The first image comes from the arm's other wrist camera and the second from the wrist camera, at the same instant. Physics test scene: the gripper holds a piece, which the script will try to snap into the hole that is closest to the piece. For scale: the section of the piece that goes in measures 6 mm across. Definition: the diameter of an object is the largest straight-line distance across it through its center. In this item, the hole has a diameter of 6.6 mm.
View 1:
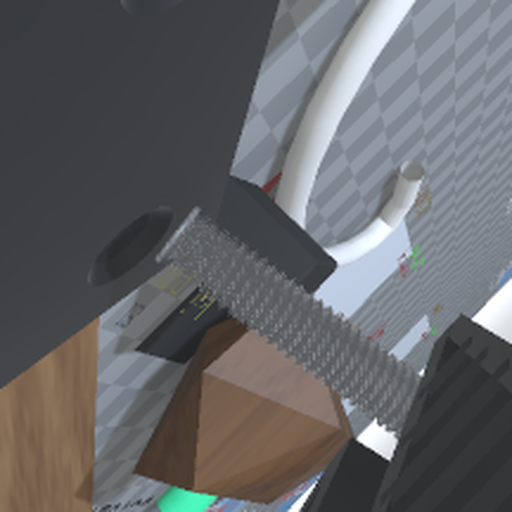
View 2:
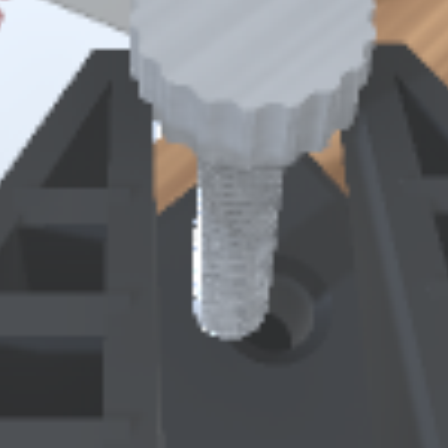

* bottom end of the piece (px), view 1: x=175, y=232
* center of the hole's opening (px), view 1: x=131, y=247
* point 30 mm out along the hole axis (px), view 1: x=380, y=497
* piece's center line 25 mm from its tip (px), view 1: x=405, y=404
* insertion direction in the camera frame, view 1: [-0.72, -0.68, 0.15]
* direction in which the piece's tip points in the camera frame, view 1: [-0.78, -0.61, -0.16]
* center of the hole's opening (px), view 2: x=276, y=310
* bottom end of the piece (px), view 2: x=229, y=308
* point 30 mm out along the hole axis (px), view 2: x=317, y=230
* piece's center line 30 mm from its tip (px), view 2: x=248, y=75
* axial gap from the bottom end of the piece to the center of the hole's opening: 2.4 mm
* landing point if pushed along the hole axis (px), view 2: x=228, y=312
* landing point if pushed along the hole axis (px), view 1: x=156, y=213
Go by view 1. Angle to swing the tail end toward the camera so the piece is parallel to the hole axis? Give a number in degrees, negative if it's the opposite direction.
17
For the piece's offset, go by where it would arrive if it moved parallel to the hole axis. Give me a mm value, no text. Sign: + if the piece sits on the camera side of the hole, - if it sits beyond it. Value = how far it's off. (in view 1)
1.9
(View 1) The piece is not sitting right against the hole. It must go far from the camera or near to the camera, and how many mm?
Far from the camera, by 1.9 mm.
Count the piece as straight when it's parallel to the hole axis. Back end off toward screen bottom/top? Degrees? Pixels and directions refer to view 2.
Toward screen top, 19°
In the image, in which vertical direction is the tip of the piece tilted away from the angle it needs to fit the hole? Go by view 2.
Down
